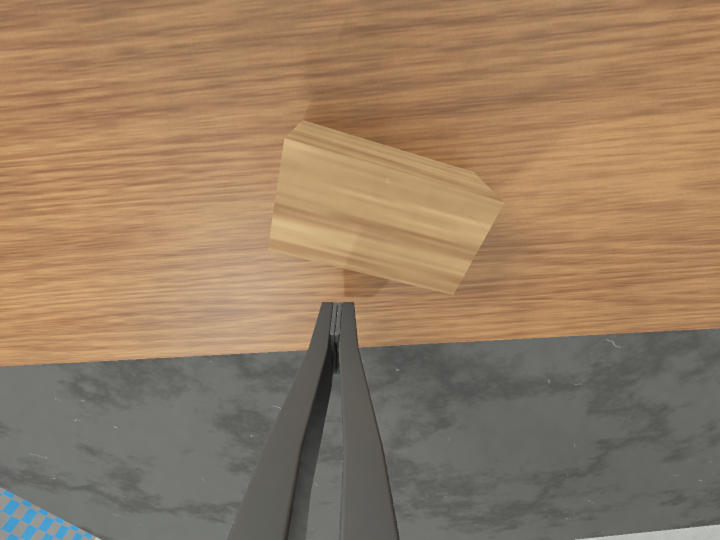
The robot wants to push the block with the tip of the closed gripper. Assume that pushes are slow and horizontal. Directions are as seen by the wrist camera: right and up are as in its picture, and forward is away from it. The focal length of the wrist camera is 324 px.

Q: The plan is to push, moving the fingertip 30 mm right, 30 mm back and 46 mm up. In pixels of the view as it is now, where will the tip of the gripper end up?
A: (428, 192)

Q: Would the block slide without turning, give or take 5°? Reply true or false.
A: false
